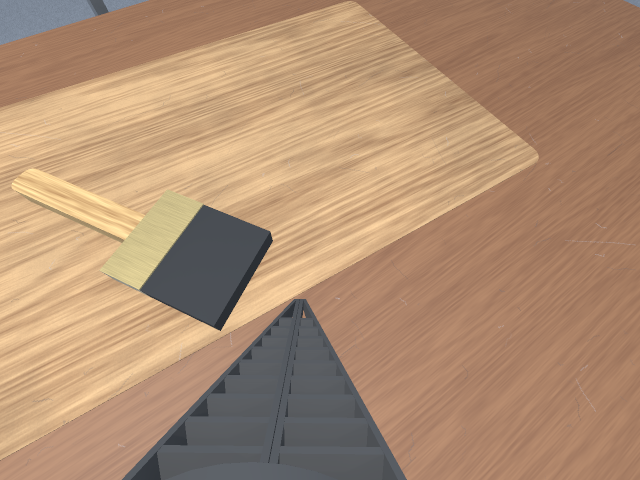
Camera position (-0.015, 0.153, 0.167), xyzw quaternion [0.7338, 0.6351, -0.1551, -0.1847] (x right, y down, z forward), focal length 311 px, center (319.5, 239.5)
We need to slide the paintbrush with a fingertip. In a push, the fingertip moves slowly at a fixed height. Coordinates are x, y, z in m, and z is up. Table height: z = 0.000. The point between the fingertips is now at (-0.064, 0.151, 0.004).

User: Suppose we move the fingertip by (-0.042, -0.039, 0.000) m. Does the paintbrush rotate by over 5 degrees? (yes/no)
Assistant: yes

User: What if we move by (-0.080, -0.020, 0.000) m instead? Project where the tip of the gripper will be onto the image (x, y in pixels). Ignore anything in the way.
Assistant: (255, 187)
